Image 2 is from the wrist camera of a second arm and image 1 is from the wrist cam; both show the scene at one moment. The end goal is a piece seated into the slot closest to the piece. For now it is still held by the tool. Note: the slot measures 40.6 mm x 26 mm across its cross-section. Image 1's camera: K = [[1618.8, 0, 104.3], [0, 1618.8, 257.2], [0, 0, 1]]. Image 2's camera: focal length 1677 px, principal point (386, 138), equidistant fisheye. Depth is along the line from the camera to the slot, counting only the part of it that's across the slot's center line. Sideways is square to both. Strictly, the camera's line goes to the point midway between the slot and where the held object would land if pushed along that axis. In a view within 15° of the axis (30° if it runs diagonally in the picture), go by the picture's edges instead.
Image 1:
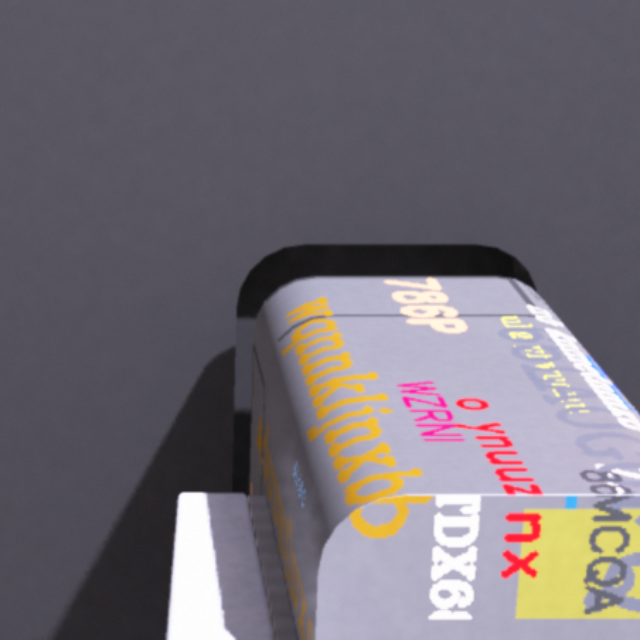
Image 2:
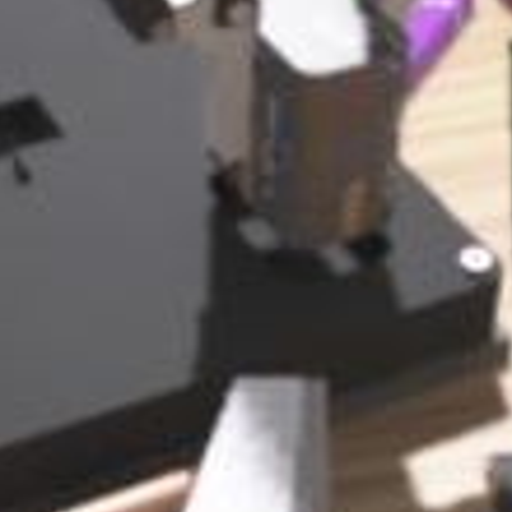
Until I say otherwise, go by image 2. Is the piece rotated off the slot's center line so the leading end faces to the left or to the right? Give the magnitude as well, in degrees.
0°
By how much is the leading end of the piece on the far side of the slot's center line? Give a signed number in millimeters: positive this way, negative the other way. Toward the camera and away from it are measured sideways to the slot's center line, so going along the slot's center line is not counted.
0.2
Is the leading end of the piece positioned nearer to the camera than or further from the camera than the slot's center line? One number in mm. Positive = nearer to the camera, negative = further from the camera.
-0.2
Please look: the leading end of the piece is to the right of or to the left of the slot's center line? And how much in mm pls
0.1 mm left
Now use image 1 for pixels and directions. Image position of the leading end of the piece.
(393, 497)
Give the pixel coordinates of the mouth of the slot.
(378, 464)
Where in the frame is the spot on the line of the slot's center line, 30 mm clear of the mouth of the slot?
(447, 636)
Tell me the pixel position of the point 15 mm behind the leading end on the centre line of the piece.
(427, 581)
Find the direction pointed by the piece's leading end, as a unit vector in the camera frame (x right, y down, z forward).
[0.00, -0.28, 0.96]
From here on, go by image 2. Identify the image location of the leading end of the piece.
(299, 185)
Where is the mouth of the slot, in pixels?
(297, 213)
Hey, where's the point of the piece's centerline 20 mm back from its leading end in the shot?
(304, 104)
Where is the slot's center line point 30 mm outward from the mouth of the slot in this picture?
(305, 93)
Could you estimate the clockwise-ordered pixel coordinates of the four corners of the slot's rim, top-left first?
(196, 175), (304, 145), (403, 253), (289, 290)
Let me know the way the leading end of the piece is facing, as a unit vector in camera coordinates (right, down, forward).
[-0.08, 0.81, 0.58]
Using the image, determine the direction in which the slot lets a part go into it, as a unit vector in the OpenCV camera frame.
[-0.08, 0.81, 0.58]
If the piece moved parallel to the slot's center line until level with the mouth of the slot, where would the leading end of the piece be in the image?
(297, 213)
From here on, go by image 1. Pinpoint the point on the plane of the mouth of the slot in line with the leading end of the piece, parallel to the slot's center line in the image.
(379, 462)
